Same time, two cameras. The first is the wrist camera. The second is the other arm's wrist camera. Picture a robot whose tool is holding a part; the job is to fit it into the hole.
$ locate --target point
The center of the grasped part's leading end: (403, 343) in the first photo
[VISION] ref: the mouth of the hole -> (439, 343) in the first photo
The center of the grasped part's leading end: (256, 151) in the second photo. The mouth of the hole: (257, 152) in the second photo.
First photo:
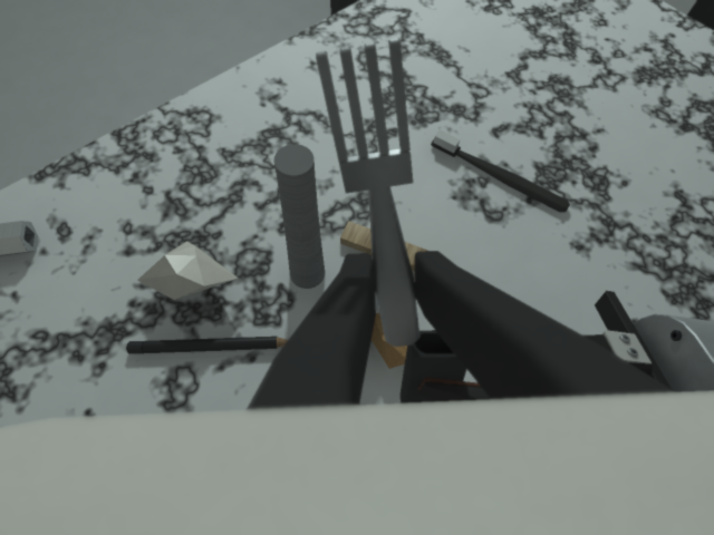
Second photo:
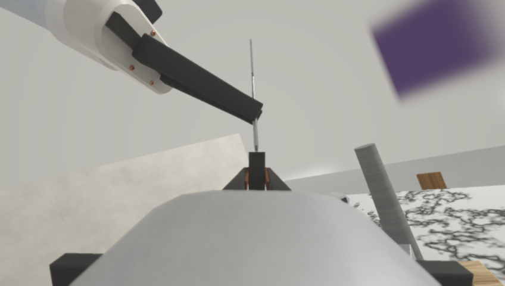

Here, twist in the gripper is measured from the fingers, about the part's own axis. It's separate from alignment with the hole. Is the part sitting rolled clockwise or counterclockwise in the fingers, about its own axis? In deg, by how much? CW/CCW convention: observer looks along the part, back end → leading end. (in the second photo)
0°

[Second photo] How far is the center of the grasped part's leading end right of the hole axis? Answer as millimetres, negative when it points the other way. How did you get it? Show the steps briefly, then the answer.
Leading end at (256, 151), hole at (257, 152)
Gap along the axis ≈ 0.9 mm
Pushed straight in, it lands at (256, 152)
Its miss has a component of 0.5 px left
Scale that way ≈ 1.15 px/mm
Offset = 0.5 / 1.15 = 0.4 mm
So: -0.4

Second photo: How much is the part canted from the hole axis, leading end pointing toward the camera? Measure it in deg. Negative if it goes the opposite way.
+11

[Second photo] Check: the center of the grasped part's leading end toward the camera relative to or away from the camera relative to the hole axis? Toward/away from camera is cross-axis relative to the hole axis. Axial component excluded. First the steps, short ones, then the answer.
The second photo: leading end at (256, 151), hole at (257, 152)
The first photo: leading end at (403, 343), hole at (439, 343)
Let g be the gap along the axis, d the offset away from the second photo's camera, and s the offset to the right in the second photo
s ≈ -0.4 mm
In the second photo it looks 0.7 mm out along the axis: 1.0 g - 0.01 d = 0.7
In the first photo it looks -13.2 mm across the axis (right is positive): -0.95 d - 0.32 s = -13.2
Solving: g = 0.8 mm, d = 14.0 mm
So: Away

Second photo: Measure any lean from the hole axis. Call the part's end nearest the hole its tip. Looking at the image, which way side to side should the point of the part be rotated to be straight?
Left

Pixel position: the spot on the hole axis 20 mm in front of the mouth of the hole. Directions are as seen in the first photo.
(447, 308)

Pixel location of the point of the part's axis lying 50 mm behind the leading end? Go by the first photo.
(389, 251)

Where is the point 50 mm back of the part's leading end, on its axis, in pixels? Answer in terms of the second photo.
(253, 100)

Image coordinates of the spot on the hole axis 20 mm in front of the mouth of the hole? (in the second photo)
(257, 128)

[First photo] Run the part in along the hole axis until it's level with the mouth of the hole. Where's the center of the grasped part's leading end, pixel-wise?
(403, 344)

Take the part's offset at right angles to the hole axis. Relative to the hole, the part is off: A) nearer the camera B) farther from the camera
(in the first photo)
A

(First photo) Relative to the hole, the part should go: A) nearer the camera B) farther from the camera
B

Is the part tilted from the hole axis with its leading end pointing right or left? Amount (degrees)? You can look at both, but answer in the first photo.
Right, 9°
